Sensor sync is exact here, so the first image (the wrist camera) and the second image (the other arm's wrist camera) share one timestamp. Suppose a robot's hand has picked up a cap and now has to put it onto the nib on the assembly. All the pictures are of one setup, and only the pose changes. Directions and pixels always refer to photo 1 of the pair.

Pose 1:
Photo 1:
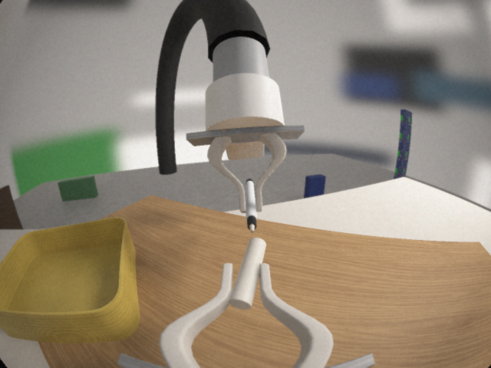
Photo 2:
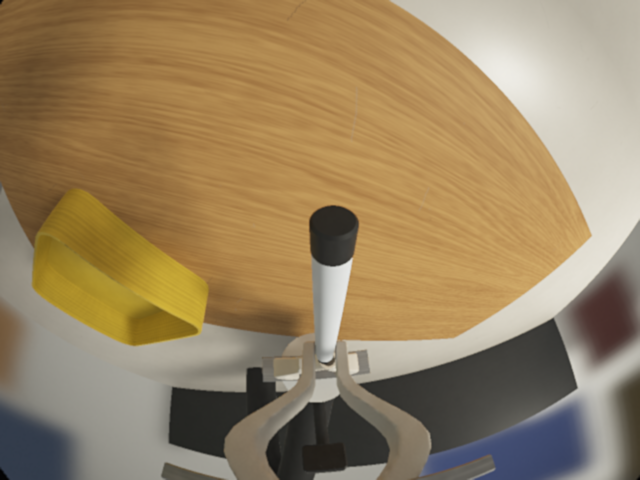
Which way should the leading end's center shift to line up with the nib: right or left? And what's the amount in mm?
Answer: Left, 2.8 mm
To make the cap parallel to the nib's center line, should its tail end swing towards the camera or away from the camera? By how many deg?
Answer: Towards, 8.5 degrees
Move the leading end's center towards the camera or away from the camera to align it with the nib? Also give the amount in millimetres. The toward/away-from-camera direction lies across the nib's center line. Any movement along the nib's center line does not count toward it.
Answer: Towards, 3.3 mm
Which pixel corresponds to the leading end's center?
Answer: [257, 243]
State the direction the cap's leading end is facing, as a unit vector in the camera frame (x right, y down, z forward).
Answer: [0.23, -0.45, 0.86]

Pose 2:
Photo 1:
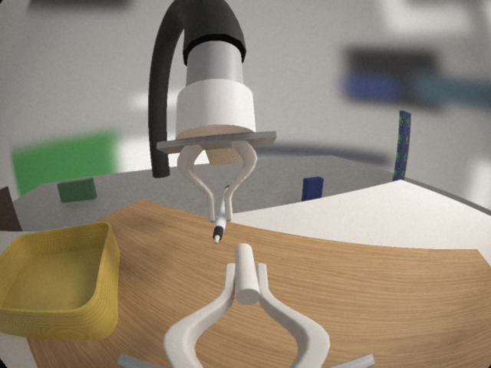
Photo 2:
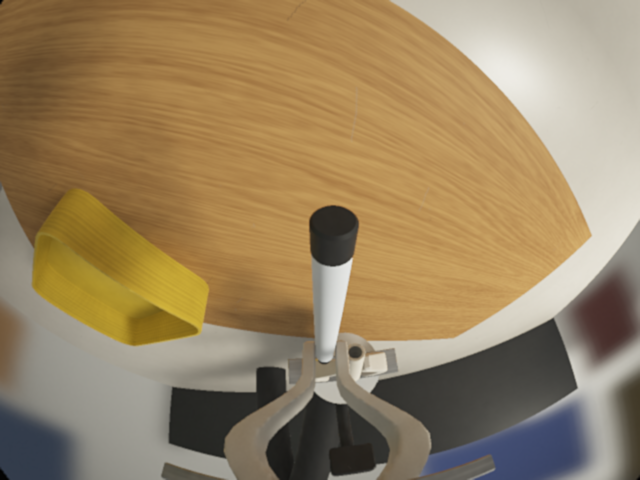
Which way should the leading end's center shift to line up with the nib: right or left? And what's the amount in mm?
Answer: Left, 18.6 mm
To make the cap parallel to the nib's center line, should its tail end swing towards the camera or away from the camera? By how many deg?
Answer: Away, 8.3 degrees
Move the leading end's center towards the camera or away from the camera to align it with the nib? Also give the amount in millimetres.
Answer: Towards, 1.5 mm
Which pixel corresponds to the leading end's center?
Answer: [243, 250]
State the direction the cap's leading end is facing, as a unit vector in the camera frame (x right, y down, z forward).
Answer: [-0.07, -0.17, 0.98]

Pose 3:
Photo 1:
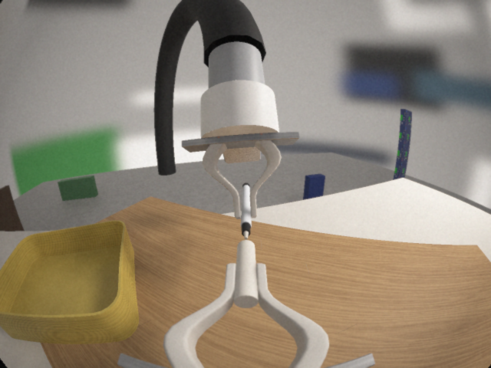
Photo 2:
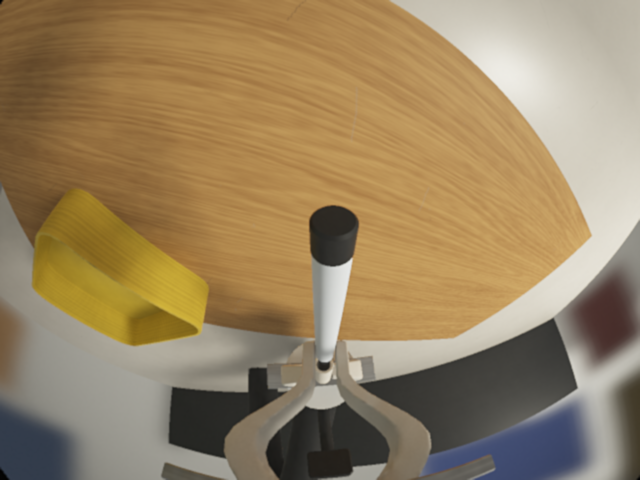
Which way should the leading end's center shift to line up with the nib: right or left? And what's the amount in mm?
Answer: 0.0 mm
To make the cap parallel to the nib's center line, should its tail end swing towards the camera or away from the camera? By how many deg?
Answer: 0.0 degrees
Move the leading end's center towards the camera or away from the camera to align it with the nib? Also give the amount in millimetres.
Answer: 0.0 mm
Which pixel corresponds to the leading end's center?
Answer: [246, 246]
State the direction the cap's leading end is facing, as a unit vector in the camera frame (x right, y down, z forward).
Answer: [-0.01, -0.32, 0.95]

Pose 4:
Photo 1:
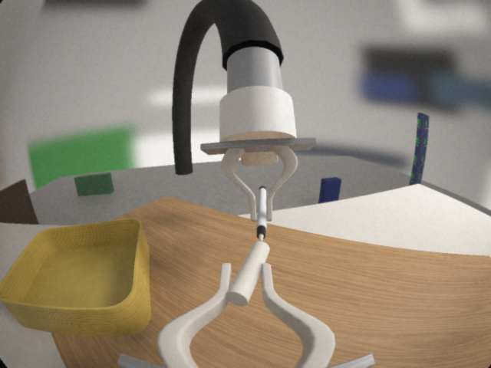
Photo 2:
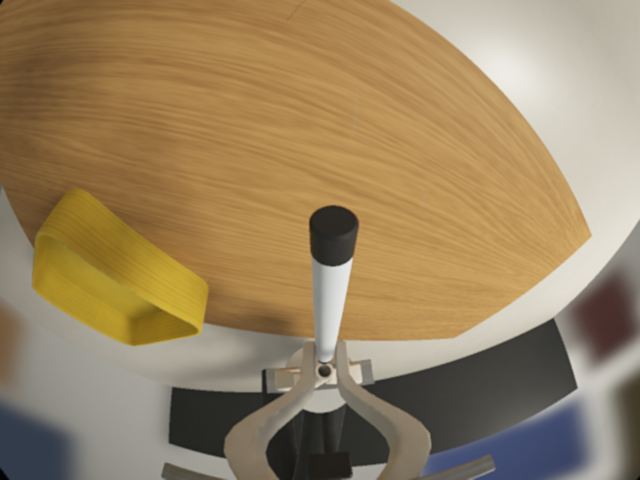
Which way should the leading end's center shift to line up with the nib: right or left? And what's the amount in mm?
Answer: Left, 0.4 mm
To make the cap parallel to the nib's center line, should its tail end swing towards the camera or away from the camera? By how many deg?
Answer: Away, 0.9 degrees
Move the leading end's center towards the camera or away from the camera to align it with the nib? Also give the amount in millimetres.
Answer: Away, 3.4 mm
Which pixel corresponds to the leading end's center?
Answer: [261, 248]
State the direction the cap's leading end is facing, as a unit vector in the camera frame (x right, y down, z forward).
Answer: [0.32, -0.28, 0.90]

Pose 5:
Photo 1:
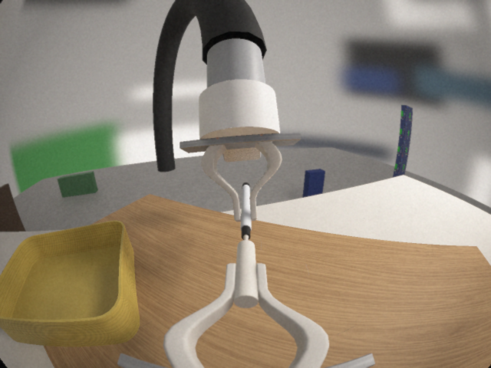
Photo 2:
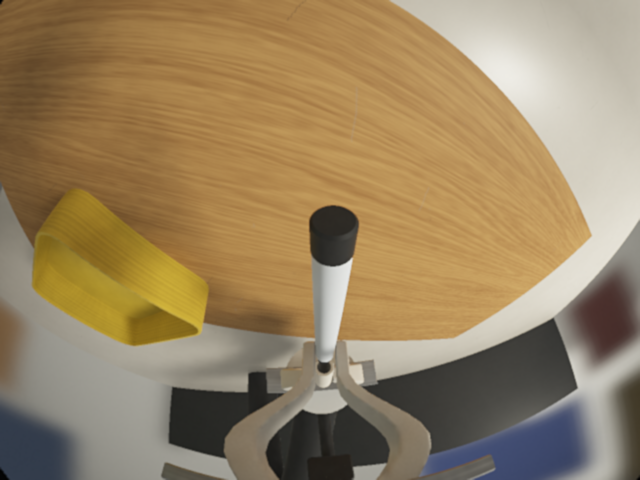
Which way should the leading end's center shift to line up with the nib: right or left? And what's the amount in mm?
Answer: 0.0 mm
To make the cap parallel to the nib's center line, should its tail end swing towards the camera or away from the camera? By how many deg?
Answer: Away, 1.7 degrees
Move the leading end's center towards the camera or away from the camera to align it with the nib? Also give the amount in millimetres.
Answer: Away, 1.9 mm
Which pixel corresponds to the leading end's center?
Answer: [246, 246]
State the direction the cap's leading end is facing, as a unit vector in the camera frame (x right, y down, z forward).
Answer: [-0.01, -0.32, 0.95]

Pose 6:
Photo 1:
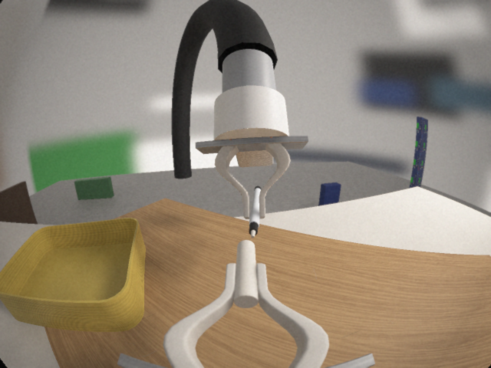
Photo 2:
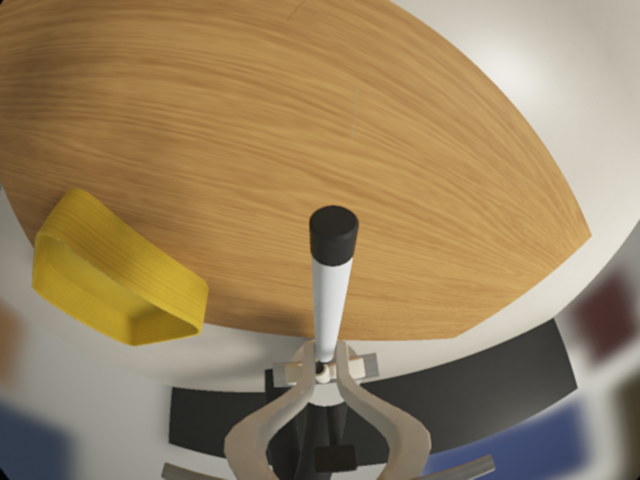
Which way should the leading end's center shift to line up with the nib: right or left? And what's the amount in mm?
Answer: Right, 3.6 mm
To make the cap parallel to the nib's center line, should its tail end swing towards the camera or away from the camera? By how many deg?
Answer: Towards, 1.7 degrees
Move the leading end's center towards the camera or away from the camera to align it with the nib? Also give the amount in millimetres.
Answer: Away, 0.4 mm
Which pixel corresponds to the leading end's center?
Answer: [246, 246]
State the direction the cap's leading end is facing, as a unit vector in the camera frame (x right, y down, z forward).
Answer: [-0.01, -0.32, 0.95]
